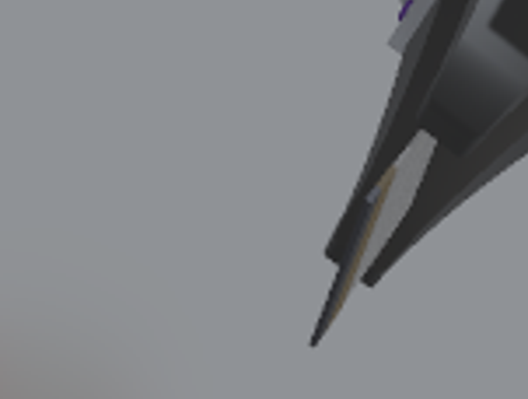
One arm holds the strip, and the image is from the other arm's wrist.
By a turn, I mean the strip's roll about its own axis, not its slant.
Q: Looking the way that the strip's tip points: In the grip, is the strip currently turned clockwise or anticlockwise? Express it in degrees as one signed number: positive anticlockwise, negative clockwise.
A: -11

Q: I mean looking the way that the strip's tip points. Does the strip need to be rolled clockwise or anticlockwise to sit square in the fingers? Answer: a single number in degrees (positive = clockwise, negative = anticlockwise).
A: -11

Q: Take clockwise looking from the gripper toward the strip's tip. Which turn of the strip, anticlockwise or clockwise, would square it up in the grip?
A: Anticlockwise

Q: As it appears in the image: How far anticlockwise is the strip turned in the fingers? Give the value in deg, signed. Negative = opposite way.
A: 11
